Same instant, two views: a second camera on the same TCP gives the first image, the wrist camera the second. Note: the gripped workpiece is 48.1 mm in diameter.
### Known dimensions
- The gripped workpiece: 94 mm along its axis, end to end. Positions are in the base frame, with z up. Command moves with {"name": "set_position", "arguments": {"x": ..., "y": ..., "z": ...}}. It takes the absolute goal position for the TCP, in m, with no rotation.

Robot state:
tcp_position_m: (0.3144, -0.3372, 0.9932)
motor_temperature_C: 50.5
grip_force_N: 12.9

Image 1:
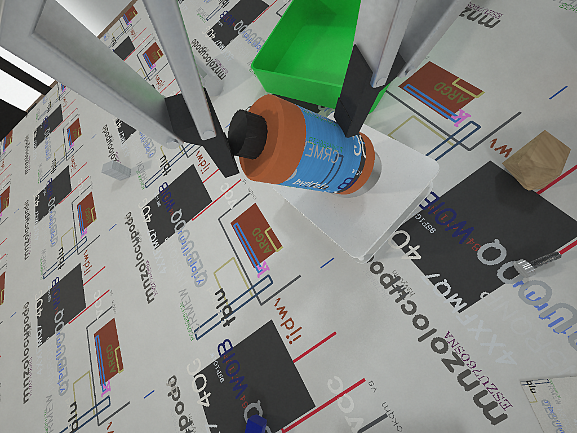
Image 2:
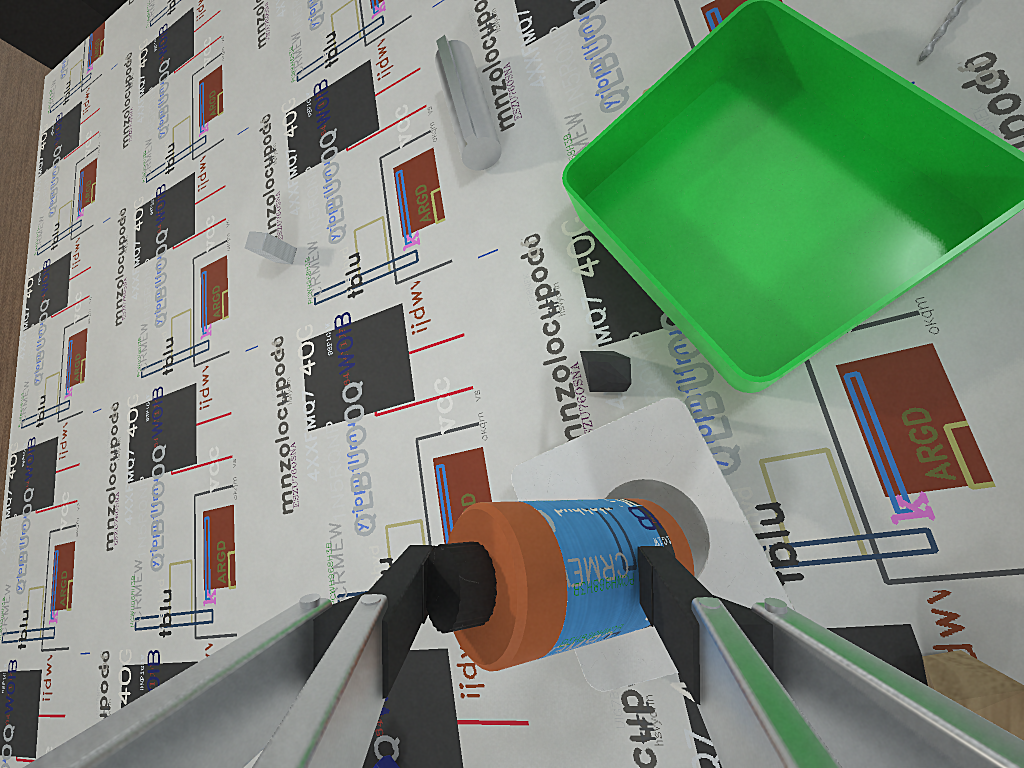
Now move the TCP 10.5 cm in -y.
{"name": "set_position", "arguments": {"x": 0.3144, "y": -0.4422, "z": 0.9932}}
